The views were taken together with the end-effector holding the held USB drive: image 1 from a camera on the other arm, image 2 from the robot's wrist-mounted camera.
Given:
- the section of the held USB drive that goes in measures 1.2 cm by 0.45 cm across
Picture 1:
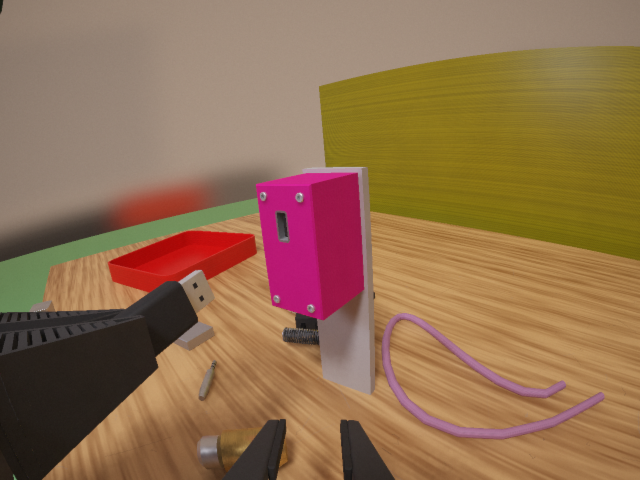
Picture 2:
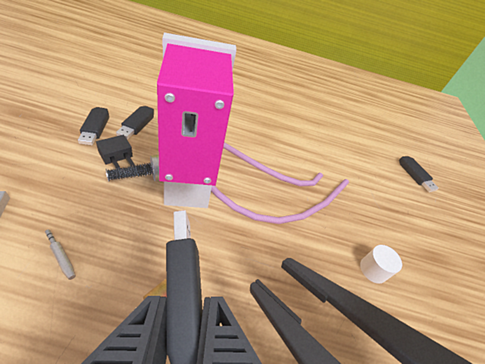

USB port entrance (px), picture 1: [282, 226]
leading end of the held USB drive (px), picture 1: [205, 284]
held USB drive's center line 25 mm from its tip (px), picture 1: [155, 321]
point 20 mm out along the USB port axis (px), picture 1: [249, 239]
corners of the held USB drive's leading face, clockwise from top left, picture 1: [195, 270], [202, 269], [215, 298], [208, 298]
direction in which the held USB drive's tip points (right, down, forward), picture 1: [0.47, -0.42, 0.78]
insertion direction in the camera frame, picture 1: [0.59, -0.27, 0.76]
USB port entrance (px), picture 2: [189, 124]
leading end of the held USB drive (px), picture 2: [182, 217]
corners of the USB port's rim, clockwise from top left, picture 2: [184, 112], [196, 114], [194, 135], [183, 134]
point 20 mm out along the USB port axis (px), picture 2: [186, 154]
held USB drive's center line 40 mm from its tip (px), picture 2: [186, 331]
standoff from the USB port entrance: 45.2 mm
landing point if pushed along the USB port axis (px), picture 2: [189, 141]
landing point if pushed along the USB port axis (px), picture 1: [285, 248]
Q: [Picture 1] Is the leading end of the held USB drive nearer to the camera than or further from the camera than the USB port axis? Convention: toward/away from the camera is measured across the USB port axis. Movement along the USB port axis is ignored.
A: further
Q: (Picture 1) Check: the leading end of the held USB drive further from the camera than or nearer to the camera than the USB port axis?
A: further
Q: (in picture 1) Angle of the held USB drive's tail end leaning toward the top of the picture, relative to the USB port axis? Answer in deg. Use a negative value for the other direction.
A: -10
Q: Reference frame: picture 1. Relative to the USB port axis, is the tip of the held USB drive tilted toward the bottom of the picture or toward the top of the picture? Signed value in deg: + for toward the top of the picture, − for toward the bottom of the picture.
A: 10
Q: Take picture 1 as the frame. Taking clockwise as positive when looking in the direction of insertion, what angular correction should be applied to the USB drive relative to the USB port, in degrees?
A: 11°
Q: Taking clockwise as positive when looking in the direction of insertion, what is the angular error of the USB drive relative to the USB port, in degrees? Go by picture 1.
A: -11°
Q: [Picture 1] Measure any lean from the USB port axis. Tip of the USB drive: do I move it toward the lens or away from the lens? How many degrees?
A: Toward the lens, 3°
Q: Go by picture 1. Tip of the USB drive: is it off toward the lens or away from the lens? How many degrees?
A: Away from the lens, 3°
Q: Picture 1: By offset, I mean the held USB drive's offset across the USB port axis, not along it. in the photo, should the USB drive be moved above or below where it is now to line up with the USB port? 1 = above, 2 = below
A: 1
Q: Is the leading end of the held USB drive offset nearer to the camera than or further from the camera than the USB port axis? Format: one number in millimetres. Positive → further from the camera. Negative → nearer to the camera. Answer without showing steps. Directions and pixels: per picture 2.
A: 10.0
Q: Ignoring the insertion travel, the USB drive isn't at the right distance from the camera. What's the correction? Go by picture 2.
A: Bring it closer to the camera.
